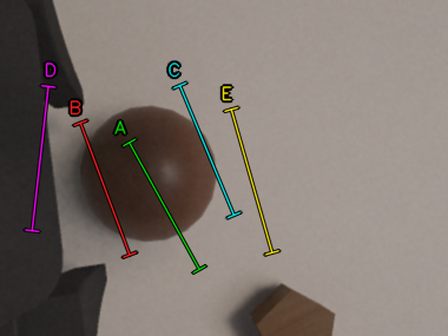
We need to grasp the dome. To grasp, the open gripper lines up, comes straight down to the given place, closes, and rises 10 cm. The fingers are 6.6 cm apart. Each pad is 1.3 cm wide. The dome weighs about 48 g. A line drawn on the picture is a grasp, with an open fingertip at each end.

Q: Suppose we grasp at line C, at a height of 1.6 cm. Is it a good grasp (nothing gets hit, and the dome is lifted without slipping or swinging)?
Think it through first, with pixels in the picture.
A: Open fingertips: (179, 85) and (233, 215)
Way in: clear.
The fingers overlap it by 0.8 cm from their tips.
They meet a corner or a slope.
That's too steep for friction to hold.
Answer: No
